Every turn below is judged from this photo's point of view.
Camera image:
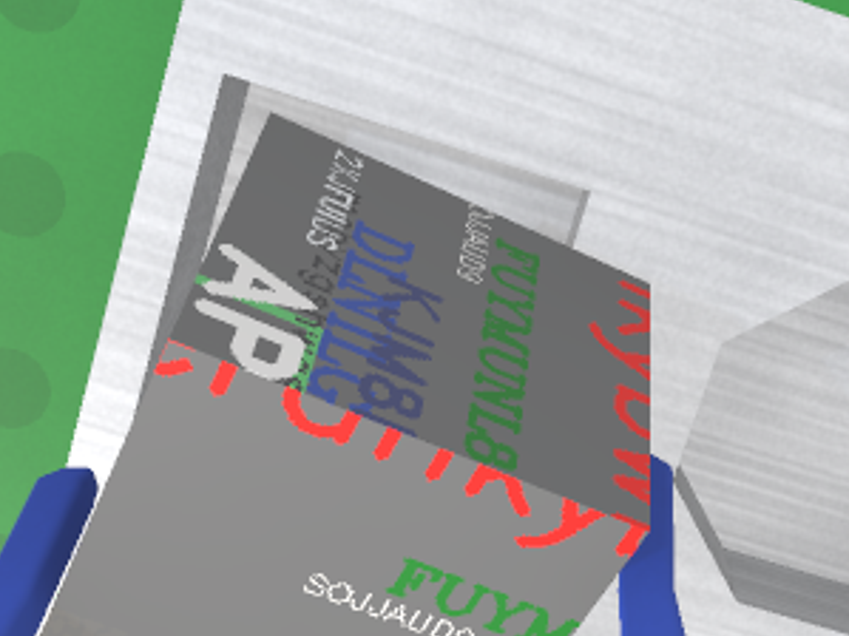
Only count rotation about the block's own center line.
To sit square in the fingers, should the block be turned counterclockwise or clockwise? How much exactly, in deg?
30° counterclockwise
